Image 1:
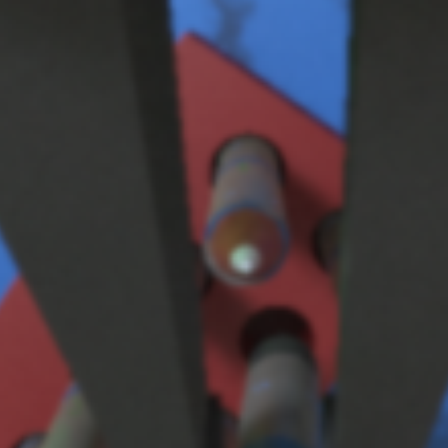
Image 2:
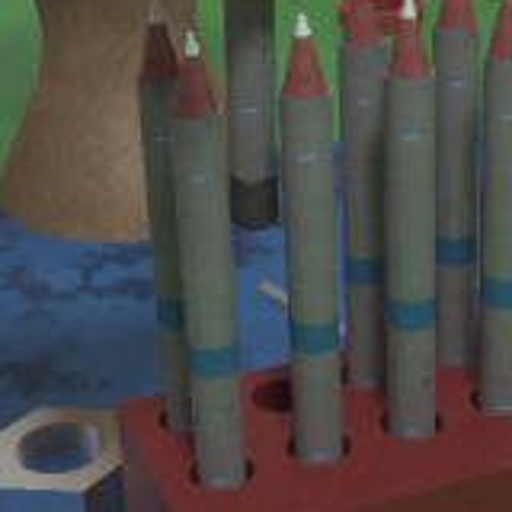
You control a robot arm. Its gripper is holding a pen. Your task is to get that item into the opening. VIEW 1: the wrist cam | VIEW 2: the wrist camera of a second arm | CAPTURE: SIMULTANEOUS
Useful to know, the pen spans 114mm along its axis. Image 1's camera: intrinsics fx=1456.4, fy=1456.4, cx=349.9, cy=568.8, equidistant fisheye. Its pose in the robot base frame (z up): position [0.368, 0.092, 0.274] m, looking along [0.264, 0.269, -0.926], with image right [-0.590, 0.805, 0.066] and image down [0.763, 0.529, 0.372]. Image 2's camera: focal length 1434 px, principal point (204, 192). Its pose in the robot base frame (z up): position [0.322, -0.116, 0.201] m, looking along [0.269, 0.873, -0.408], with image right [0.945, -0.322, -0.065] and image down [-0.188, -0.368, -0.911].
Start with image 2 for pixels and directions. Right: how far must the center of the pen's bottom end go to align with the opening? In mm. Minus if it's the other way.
4
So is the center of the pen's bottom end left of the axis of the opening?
yes
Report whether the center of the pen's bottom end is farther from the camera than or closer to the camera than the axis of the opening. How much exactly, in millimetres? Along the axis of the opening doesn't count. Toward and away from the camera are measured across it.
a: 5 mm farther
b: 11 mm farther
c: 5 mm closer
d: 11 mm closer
c
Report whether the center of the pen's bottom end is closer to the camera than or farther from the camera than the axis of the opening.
closer
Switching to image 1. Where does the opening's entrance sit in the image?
(277, 341)
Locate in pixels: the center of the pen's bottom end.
(284, 368)
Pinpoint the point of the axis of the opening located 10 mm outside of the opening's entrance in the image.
(278, 355)
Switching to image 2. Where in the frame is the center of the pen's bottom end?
(253, 222)
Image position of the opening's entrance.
(280, 395)
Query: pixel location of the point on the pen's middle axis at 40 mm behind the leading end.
(249, 27)
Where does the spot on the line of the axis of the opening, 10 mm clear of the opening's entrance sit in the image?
(278, 354)
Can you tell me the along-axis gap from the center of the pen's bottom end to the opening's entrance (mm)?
43 mm
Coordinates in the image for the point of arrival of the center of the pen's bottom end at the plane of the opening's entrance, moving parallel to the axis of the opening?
(264, 409)
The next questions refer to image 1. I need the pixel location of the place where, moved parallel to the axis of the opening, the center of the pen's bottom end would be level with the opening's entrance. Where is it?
(278, 306)
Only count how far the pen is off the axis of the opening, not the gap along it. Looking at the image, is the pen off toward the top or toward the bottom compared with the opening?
It's off toward the top of the image.
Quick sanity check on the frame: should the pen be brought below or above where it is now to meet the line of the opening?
Below
